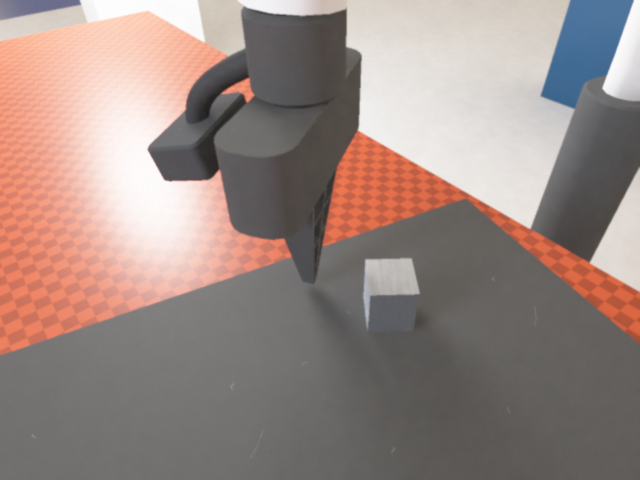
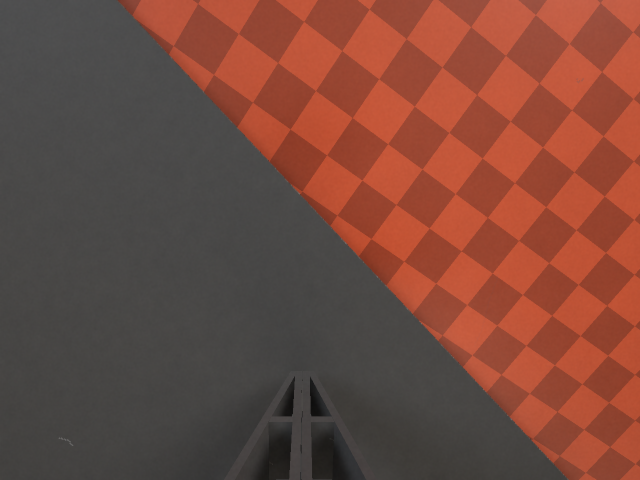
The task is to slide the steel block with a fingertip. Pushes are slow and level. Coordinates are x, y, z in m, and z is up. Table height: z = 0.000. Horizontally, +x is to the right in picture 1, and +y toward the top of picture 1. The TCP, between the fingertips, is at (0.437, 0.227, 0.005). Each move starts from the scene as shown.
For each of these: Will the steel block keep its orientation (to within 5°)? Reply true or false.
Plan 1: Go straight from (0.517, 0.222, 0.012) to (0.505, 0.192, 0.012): false
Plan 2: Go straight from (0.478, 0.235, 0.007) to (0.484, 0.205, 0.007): false
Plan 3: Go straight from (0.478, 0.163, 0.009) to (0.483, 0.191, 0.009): false
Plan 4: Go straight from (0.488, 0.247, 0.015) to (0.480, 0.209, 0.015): false
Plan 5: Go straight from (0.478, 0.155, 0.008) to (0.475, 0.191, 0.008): false
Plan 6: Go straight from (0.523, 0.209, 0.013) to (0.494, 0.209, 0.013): false
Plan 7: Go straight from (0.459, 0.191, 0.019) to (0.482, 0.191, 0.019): false
